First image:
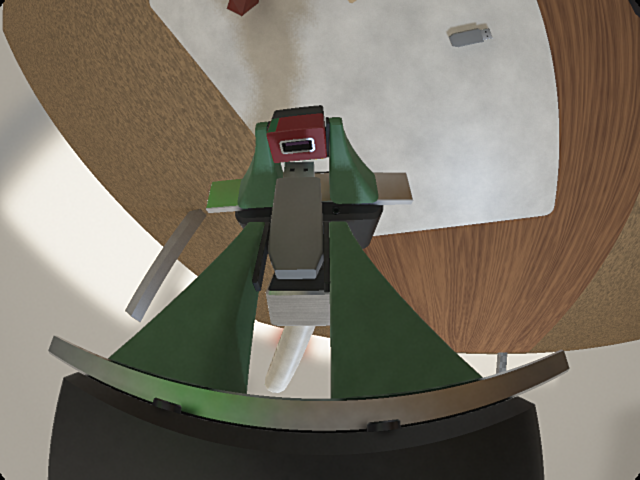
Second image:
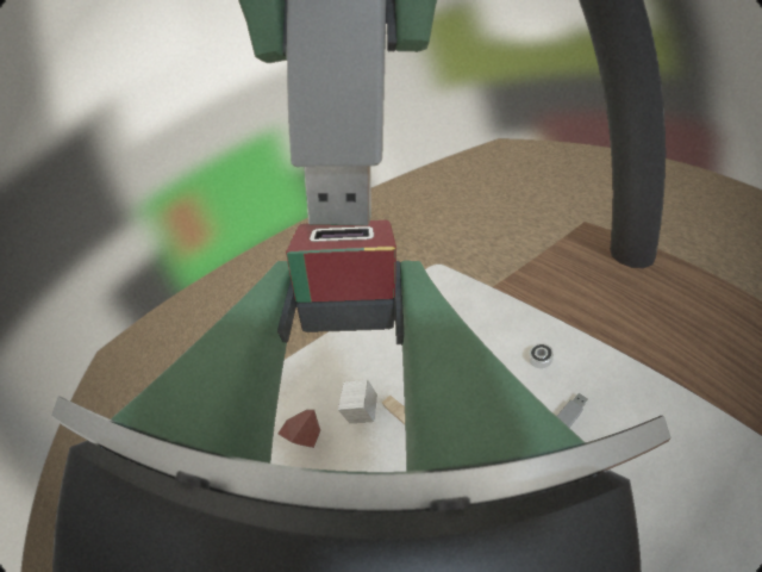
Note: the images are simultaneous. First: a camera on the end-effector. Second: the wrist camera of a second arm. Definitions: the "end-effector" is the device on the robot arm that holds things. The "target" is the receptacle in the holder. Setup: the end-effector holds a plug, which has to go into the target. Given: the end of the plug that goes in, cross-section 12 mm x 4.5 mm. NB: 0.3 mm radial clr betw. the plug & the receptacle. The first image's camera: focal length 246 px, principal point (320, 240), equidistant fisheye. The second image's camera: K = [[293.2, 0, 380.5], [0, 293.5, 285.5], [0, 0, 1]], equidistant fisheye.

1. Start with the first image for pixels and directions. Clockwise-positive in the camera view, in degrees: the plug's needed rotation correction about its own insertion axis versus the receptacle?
-6°

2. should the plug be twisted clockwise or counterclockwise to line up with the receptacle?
counterclockwise

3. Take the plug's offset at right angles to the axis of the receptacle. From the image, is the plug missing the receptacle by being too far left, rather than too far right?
No

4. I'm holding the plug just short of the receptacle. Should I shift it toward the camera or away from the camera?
I should shift it toward the camera.

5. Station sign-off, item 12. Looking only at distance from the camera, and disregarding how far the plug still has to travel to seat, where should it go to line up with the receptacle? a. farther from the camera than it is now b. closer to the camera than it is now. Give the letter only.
b
